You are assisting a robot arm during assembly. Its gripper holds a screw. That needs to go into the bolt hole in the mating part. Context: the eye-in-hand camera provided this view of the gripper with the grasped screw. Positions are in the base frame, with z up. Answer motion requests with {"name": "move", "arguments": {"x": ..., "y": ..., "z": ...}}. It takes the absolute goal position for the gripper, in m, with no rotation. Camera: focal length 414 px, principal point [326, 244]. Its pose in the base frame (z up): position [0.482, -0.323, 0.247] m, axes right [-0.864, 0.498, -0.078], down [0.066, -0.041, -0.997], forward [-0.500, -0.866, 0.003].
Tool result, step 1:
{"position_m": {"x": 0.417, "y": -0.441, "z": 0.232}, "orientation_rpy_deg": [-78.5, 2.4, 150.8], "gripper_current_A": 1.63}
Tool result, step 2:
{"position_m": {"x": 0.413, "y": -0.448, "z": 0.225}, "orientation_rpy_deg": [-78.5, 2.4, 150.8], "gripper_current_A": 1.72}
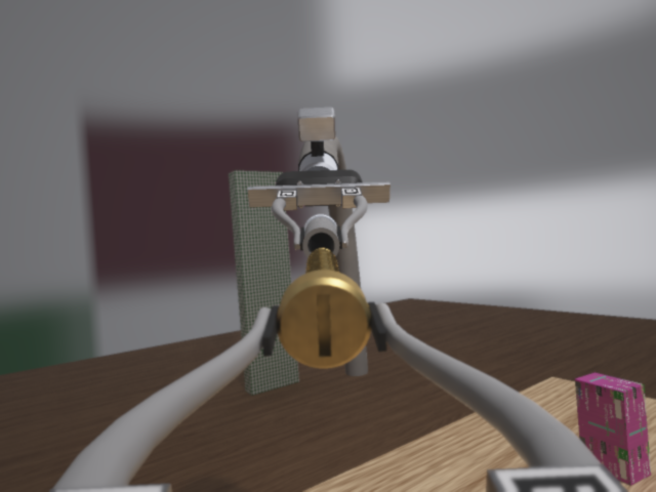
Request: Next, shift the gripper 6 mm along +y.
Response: {"name": "move", "arguments": {"x": 0.413, "y": -0.442, "z": 0.225}}
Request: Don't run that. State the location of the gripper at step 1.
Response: {"x": 0.417, "y": -0.441, "z": 0.232}
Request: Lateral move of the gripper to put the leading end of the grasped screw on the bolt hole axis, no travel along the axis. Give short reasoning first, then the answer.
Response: Now at {"x": 0.413, "y": -0.448, "z": 0.225}
Move by {"x": 0.000, "y": 0.000, "z": -0.001}
x: 0.413 + 0.000 = 0.413
y: -0.448 + 0.000 = -0.448
z: 0.225 - 0.001 = 0.224
Final answer: {"name": "move", "arguments": {"x": 0.413, "y": -0.448, "z": 0.224}}
